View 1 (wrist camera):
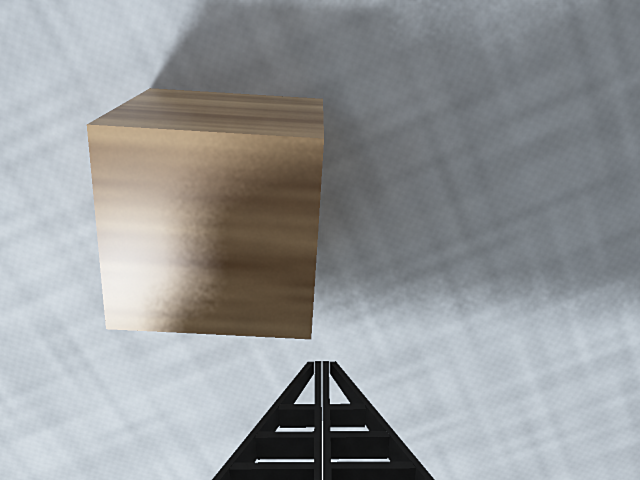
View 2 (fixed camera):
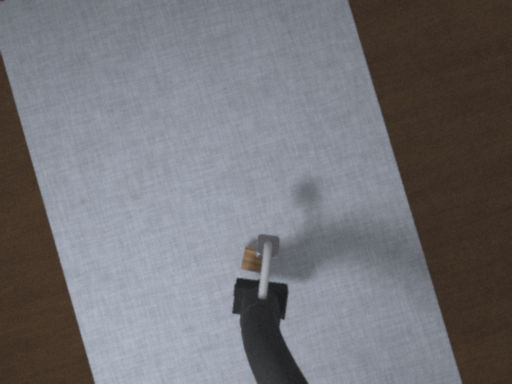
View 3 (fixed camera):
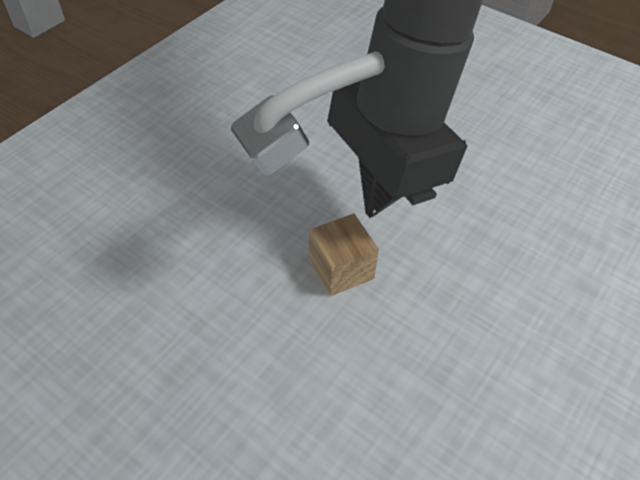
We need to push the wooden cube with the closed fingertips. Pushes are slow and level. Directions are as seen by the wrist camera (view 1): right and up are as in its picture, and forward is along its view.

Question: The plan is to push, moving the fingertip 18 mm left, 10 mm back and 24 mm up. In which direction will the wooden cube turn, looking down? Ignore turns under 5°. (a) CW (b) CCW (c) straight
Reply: c

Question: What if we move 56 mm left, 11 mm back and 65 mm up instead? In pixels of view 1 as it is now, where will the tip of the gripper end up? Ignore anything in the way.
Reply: [66, 80]

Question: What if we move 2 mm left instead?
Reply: [312, 367]

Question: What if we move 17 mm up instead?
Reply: [321, 295]

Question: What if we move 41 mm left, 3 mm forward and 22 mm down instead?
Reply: [151, 455]

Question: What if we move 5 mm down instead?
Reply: [321, 386]
